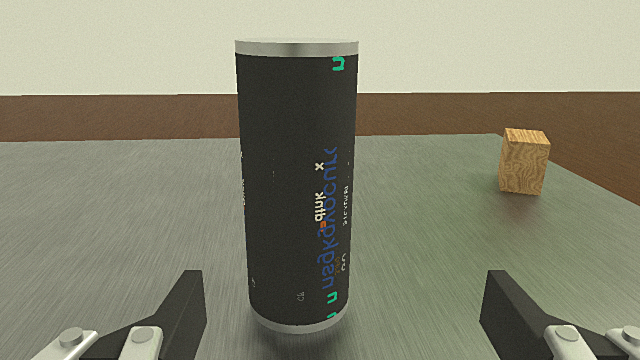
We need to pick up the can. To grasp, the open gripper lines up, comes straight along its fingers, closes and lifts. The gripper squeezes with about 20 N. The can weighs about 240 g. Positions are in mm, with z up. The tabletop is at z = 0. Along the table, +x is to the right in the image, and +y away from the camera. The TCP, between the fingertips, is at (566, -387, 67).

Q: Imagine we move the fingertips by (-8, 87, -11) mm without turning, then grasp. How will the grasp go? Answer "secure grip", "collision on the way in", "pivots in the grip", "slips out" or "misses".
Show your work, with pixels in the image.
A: Open fingertips: (234, 206) and (399, 206)
Their height above the table: 56 mm
Way in: clear.
The fingers overlap it by 25 mm from their tips.
Width at the pads: 52 mm
Once gripped, the pads press on it about 5° from head-on.
Weight: about 240 g
Center of mass: (298, 184)
The pads can hold that.
Answer: secure grip
